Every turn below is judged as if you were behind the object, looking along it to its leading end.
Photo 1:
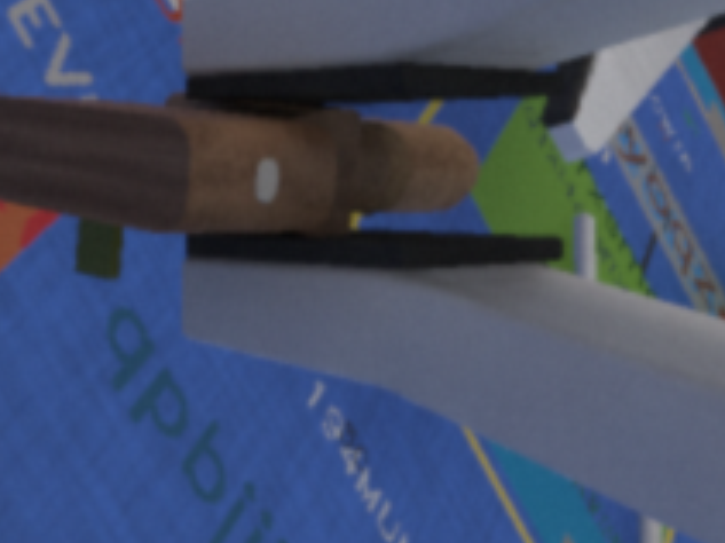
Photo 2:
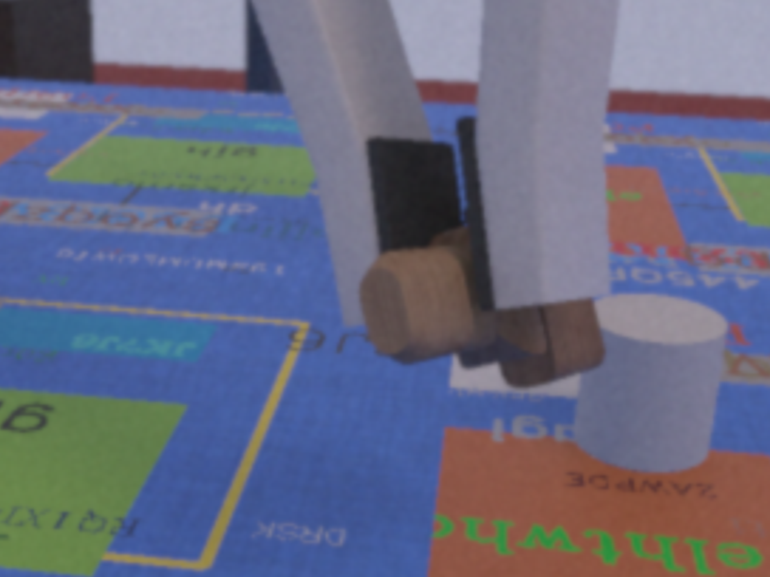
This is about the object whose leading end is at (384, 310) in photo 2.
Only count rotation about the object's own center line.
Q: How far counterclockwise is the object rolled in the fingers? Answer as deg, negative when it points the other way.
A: -6

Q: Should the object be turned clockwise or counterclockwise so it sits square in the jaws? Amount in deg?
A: counterclockwise, 6°
